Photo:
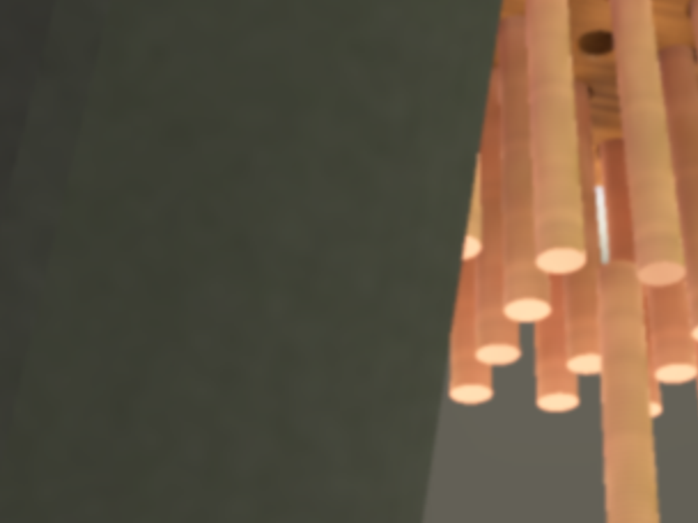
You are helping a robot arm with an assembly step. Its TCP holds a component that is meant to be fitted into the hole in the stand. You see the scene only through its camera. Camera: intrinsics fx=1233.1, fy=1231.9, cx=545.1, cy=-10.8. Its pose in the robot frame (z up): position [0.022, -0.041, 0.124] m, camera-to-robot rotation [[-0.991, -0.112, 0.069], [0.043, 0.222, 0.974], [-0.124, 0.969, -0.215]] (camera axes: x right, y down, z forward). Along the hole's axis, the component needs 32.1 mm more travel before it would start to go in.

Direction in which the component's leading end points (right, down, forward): [-0.01, -0.69, 0.73]
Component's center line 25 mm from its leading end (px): [631, 496]
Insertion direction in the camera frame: [-0.04, -0.75, 0.66]
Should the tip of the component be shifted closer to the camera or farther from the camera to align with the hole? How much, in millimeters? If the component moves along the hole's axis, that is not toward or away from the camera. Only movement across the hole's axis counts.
Closer, 0.1 mm
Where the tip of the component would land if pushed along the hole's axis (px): [598, 46]
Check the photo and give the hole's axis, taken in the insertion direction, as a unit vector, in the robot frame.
[0.17, 0.48, -0.86]
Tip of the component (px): [618, 272]
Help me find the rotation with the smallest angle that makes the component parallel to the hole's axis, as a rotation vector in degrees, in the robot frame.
[-5, -1, -2]
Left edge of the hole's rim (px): [577, 47]
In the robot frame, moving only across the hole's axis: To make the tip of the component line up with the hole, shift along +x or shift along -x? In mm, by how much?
0.0 mm
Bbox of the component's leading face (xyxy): [596, 260, 640, 285]
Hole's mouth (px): [598, 45]
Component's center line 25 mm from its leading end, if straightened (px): [639, 505]
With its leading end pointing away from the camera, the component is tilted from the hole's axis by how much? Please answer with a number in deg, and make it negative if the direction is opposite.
5
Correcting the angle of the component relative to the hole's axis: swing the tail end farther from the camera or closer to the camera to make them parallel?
Farther
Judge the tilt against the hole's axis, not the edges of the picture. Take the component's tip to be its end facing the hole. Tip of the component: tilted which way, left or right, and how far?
2° to the right
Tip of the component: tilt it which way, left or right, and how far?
2° to the left
